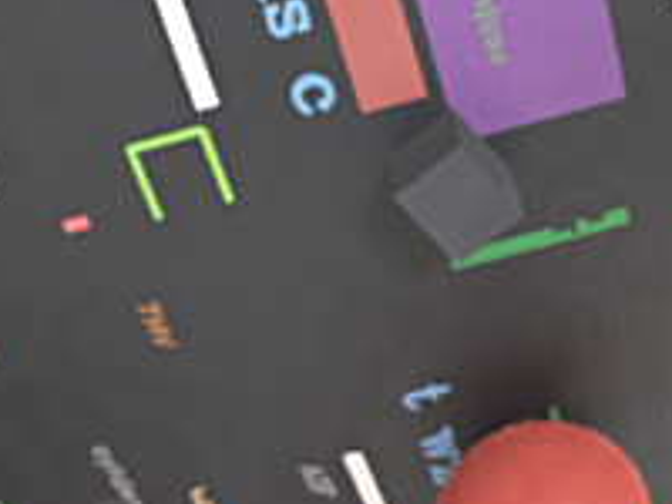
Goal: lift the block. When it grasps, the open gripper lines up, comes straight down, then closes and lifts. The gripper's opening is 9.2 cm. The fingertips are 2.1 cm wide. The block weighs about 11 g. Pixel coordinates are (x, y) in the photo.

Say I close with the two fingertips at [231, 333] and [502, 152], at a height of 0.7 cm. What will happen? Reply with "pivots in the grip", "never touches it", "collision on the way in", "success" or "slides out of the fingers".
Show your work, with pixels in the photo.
Way in: clear.
The fingers overlap it by 1.8 cm from their tips.
Width at the pads: 1.9 cm
Once gripped, the pads press on it head-on.
Weight: about 11 g
Center of mass: [456, 184], 0.4 cm horizontally from the middle of where it's gripped
The pads can hold that.
Answer: success
